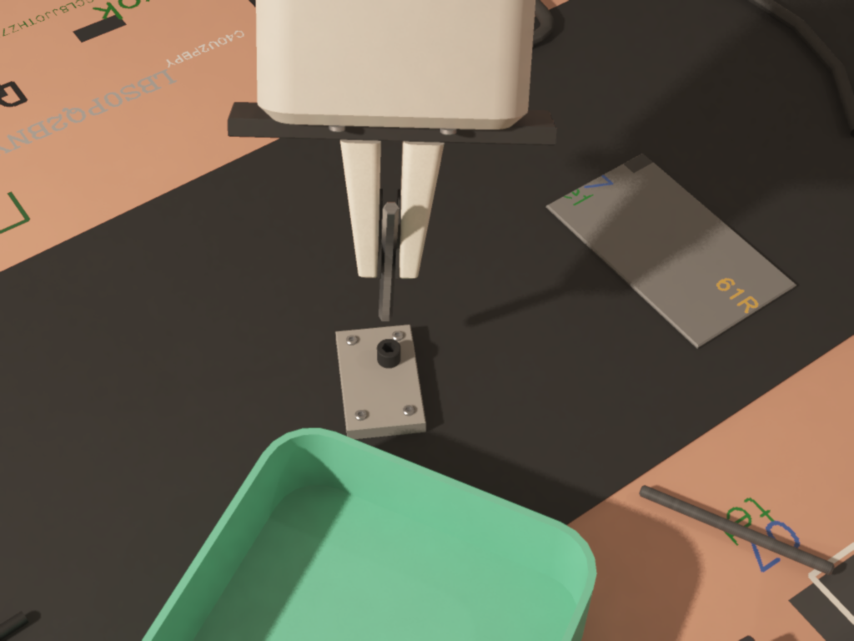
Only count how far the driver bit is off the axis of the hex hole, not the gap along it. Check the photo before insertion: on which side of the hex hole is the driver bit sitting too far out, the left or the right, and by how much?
The left, 1 mm
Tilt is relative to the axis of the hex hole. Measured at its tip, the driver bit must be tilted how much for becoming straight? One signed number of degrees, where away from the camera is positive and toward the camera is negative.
-12°
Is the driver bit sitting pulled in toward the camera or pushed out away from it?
Pushed out away from the camera, 2 mm.
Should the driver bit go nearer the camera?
Yes
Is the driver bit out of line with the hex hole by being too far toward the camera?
No
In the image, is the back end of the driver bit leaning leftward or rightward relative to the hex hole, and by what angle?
Rightward, 2°
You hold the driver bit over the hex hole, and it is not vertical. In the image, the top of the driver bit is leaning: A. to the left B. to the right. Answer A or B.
B
